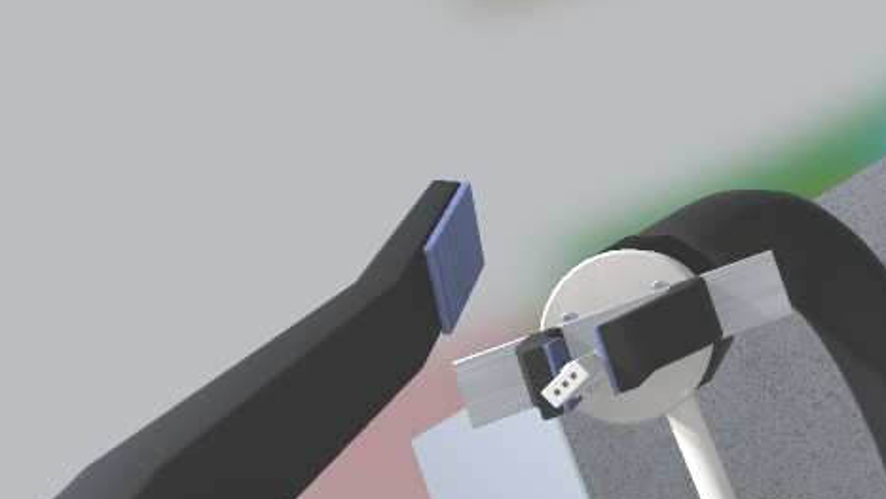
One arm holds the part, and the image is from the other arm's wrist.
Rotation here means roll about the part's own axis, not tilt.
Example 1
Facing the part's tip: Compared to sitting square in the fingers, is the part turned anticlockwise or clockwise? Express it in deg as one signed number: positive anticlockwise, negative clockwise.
26

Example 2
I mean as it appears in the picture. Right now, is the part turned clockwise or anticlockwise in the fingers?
anticlockwise

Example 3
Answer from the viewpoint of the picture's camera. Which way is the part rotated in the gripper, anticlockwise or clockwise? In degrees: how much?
26° anticlockwise

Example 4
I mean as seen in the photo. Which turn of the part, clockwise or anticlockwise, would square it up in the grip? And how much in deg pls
26° clockwise
